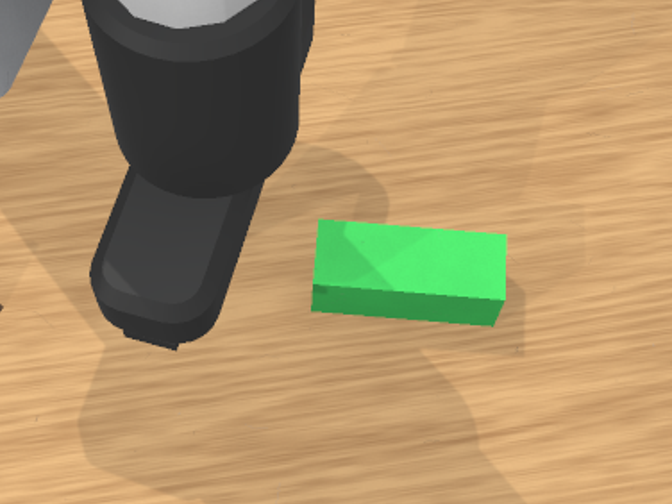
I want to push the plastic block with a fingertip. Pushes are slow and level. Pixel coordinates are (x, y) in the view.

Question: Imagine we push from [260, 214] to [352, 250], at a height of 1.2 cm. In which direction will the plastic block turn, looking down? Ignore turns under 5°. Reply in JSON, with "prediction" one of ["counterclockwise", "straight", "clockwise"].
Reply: {"prediction": "straight"}
